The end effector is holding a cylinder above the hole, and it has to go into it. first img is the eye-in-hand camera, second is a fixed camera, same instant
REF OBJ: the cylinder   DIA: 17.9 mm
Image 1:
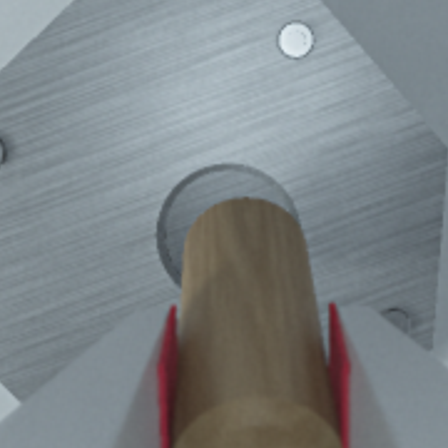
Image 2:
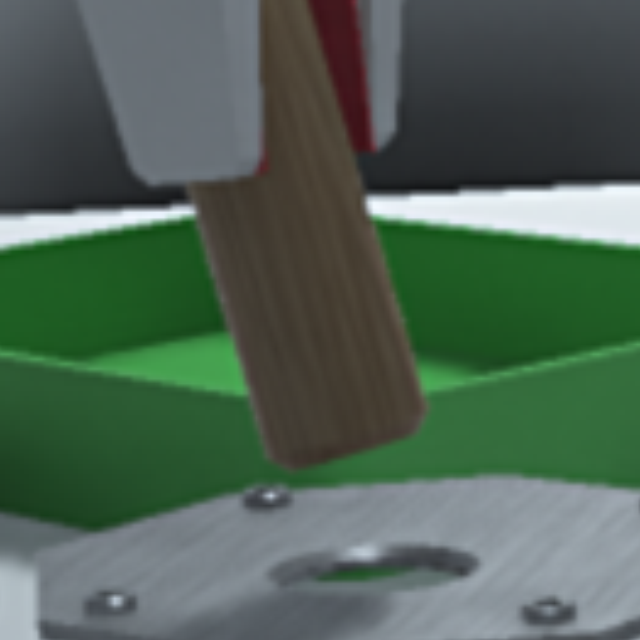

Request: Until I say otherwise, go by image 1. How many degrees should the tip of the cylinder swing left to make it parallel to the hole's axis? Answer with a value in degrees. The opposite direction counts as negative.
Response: -1
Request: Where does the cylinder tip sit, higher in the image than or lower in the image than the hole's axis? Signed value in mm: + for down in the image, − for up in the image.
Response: 0
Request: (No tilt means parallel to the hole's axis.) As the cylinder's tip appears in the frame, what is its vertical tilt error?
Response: Tip tilted up
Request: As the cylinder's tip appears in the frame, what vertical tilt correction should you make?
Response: Tip tilted down
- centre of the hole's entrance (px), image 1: (228, 236)
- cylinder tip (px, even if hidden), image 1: (245, 248)
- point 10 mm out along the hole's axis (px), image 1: (228, 245)
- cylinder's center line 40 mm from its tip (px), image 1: (253, 399)
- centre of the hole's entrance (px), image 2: (373, 568)
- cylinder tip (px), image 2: (353, 452)
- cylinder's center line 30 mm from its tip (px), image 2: (273, 181)
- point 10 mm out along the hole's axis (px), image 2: (368, 477)
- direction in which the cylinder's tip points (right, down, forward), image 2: [0.29, 0.96, -0.02]
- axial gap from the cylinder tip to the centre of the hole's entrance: 13 mm
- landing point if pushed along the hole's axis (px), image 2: (360, 574)
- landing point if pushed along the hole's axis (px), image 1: (244, 235)
